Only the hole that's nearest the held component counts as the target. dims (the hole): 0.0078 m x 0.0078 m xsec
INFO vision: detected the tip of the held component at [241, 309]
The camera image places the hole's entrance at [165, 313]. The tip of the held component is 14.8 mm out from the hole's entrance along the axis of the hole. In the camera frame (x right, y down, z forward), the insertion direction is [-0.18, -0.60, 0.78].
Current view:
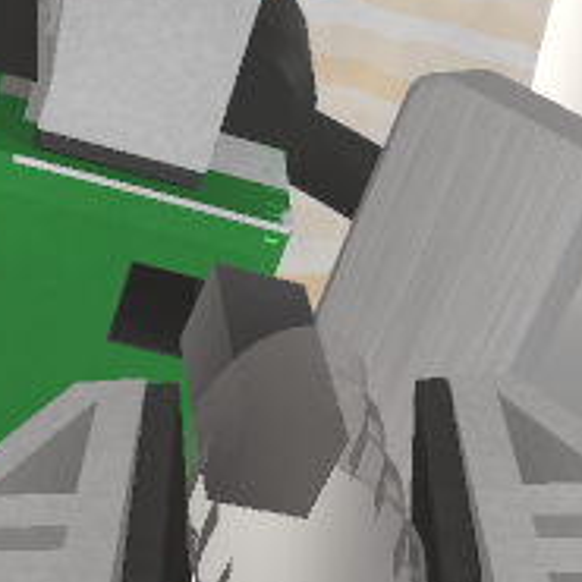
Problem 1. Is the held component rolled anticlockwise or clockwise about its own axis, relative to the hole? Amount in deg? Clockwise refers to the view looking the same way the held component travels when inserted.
Clockwise, 4°

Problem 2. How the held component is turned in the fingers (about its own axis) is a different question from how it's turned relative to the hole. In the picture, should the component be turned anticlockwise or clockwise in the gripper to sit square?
anticlockwise

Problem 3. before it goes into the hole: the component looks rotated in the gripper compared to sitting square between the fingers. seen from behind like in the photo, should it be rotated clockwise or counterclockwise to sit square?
counterclockwise

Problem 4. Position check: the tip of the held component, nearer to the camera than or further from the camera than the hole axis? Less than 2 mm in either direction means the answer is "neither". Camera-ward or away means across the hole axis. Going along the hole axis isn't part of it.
Nearer

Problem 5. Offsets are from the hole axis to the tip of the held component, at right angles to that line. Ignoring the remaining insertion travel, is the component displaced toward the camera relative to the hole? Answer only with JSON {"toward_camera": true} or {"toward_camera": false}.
{"toward_camera": true}

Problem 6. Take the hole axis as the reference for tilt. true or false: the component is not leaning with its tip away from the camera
true

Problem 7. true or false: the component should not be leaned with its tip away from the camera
false

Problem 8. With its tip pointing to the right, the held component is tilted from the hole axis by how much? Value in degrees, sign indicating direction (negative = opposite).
-6

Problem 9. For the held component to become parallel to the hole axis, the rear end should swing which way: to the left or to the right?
Left

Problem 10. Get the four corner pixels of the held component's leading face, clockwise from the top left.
[213, 258], [304, 282], [267, 357], [179, 336]

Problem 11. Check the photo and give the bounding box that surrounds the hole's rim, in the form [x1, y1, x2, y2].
[109, 263, 222, 360]

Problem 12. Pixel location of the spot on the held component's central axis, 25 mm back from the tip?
[295, 550]

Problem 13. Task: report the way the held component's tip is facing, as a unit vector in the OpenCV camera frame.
[-0.26, -0.65, 0.72]

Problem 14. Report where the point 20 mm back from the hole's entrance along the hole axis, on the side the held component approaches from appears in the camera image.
[161, 457]

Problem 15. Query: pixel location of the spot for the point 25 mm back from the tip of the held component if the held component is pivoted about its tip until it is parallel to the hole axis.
[254, 533]

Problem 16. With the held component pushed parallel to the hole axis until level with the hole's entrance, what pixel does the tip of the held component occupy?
[236, 214]
